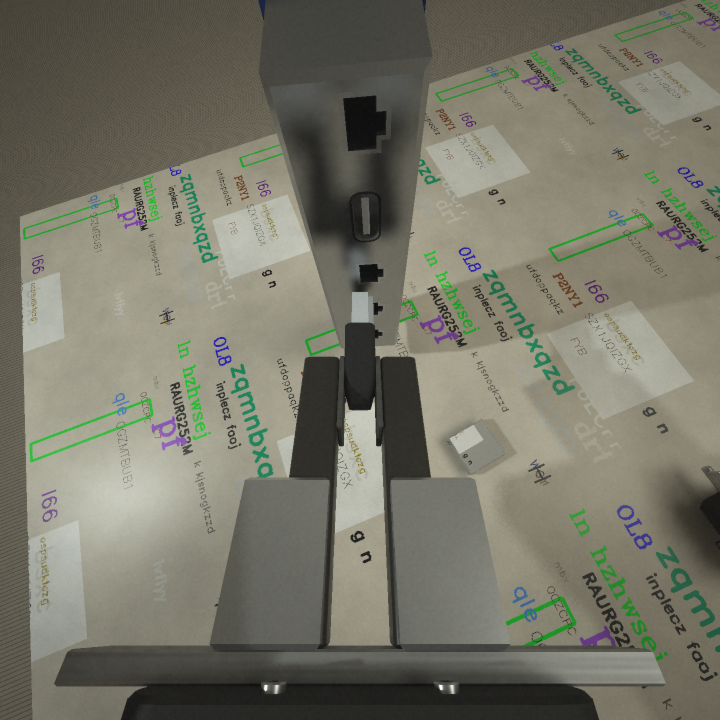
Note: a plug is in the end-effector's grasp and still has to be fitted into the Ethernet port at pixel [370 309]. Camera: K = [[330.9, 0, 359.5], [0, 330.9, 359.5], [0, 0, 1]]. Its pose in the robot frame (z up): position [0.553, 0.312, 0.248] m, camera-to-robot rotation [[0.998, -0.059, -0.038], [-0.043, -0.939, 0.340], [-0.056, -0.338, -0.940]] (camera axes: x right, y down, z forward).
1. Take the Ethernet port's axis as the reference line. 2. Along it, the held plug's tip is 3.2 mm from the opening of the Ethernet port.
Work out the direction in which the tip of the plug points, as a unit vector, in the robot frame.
[0.04, 1.00, 0.00]
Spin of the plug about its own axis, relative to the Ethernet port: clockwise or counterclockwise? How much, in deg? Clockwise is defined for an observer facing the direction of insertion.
clockwise, 3°
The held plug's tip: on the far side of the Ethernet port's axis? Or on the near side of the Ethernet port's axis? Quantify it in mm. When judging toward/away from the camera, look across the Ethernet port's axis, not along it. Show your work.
Tip at (360, 298), Ethernet port at (370, 309)
Gap along the axis ≈ 3.2 mm
Pushed straight in, it lands at (359, 292)
Its miss has a component of 17.5 px to the near side
Scale that way ≈ 1.12 px/mm
Offset = 17.5 / 1.12 = 15.6 mm
So: near side, 15.6 mm
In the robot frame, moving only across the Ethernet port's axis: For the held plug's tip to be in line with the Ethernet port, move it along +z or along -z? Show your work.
Move right ≈ 4.6 mm, along [1.00, 0.00, -0.01]
Move to the far side ≈ 15.7 mm, along [-0.01, 0.00, -1.00]
z: 4.6 × -0.01 + 15.7 × -1.0 = -15.7 mm
So: -z
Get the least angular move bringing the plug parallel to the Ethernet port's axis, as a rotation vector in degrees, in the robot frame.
[0, 0, 2]
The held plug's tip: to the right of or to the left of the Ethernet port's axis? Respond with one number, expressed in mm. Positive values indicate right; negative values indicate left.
-4.6
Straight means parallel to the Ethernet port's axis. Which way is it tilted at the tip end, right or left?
right
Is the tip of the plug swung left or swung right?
It's swung right.
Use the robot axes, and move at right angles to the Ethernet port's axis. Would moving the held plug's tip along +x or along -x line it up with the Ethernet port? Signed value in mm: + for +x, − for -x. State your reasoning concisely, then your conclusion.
Move right ≈ 4.6 mm, along [1.00, 0.00, -0.01]
Move to the far side ≈ 15.7 mm, along [-0.01, 0.00, -1.00]
x: 4.6 × 1.0 + 15.7 × -0.01 = 4.4 mm
So: 4.4
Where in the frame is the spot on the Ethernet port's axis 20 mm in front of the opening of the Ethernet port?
(373, 348)
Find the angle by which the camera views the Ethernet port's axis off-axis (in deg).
62°
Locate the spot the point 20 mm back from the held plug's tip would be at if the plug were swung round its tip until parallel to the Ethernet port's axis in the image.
(362, 342)
